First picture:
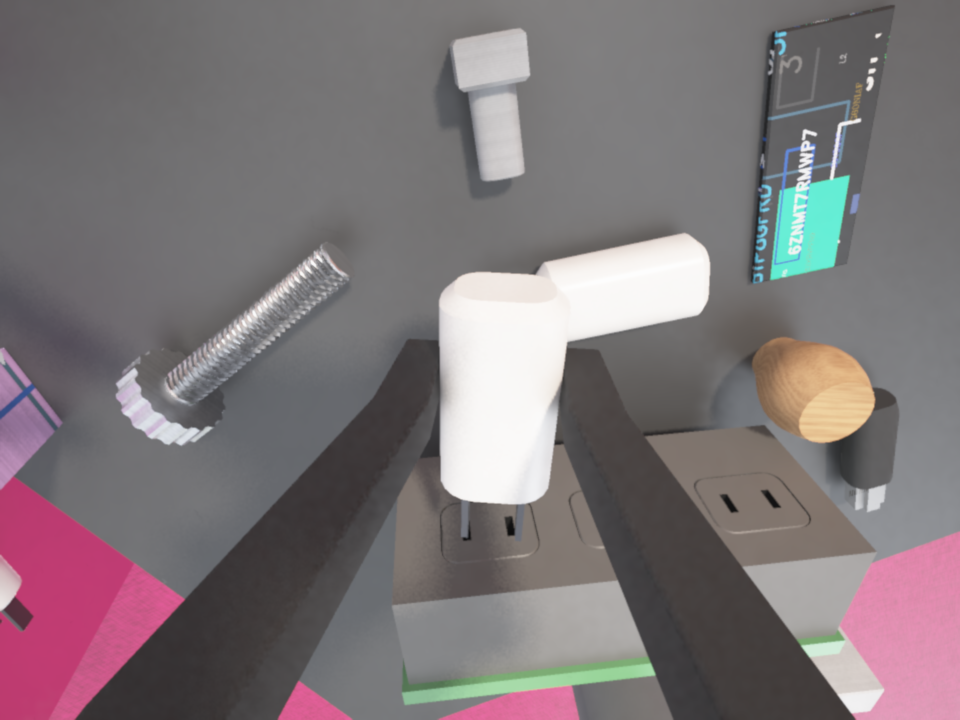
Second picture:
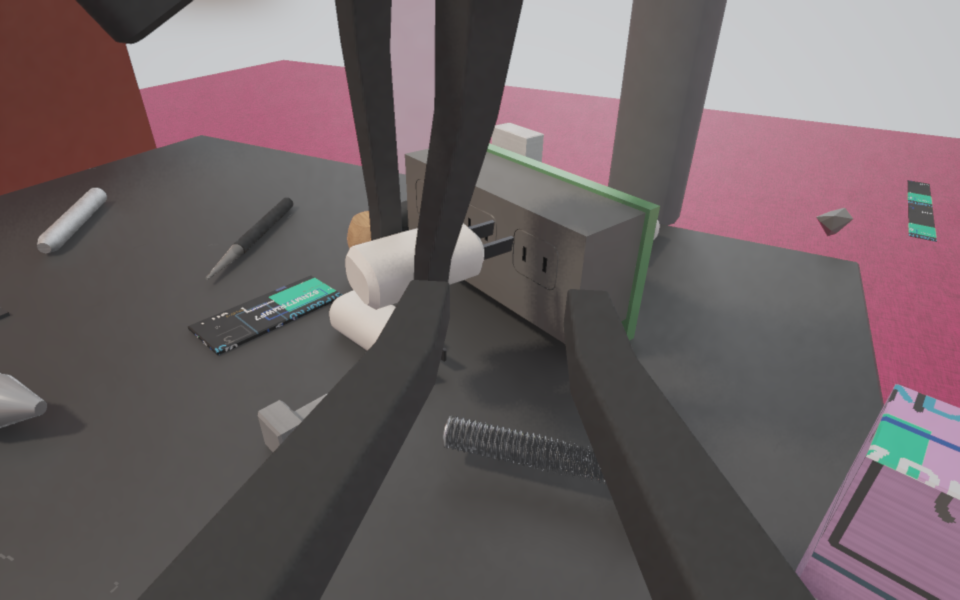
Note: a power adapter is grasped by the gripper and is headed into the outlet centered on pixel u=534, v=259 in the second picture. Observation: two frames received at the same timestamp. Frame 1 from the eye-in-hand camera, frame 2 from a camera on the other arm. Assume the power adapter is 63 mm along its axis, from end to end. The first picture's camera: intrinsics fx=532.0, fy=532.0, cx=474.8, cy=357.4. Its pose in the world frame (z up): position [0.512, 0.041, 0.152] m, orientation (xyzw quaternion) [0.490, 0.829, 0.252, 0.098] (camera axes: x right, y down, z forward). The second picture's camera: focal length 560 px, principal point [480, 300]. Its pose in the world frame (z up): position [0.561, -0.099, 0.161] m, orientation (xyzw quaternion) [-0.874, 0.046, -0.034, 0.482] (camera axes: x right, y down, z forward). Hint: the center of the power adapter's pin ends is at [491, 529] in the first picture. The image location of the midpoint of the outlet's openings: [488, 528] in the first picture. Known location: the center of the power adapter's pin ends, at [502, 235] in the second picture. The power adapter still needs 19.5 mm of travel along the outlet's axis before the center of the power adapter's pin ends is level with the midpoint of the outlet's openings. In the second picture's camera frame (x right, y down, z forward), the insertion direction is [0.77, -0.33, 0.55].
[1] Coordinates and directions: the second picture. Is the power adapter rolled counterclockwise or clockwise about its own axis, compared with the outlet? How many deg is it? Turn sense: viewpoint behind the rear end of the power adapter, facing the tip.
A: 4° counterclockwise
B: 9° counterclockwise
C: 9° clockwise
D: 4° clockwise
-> C

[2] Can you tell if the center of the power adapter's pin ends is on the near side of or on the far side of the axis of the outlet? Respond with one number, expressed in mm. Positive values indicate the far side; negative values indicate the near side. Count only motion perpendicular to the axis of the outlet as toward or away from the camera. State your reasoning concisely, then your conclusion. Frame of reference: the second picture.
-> The second picture: tip at [502, 235], outlet at [534, 259]
The first picture: tip at [491, 529], outlet at [488, 528]
Let g be the gap along the axis, d the offset away from the second picture's camera, and s the offset downward in the second picture
s ≈ -14.2 mm
In the second picture it looks 8.1 mm out along the axis: 0.77 g + 0.64 d + 0.02 s = 8.1
In the first picture it looks 0.8 mm across the axis (right is positive): 0.78 d - 0.62 s = 0.8
Solving: g = 19.4 mm, d = -10.3 mm
Answer: -10.3

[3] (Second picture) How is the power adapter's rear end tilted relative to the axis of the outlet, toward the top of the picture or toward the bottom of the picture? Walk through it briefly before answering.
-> Tip at [502, 235]
50 mm back along its center line: [390, 269]
If it were straight, that would be at [396, 273]
The difference has a component of 5.2 px toward the top of the picture
At about 2.83 px/mm, that's 5.2 / 2.83 = 1.8 mm
Its rear end leans asin(1.8 / 50) = 2° that way, so its tip points toward the bottom of the picture
Answer: Up

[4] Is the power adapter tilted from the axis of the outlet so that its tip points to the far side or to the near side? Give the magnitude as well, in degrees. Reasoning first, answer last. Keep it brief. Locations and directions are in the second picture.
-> Tip at [502, 235]
50 mm back along its center line: [390, 269]
If it were straight, that would be at [396, 273]
The difference has a component of 4.4 px to the far side
At about 1.25 px/mm, that's 4.4 / 1.25 = 3.5 mm
Its rear end leans asin(3.5 / 50) = 4° that way, so its tip points to the near side
Answer: Near side, 4°
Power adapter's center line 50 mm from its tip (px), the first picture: [502, 349]
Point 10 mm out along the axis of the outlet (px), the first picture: [486, 503]
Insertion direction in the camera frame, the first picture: [0.05, 0.85, 0.52]
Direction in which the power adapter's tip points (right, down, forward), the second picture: [0.82, -0.30, 0.49]
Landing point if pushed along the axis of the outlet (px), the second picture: [537, 222]
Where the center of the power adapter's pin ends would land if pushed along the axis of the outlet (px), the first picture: [494, 581]
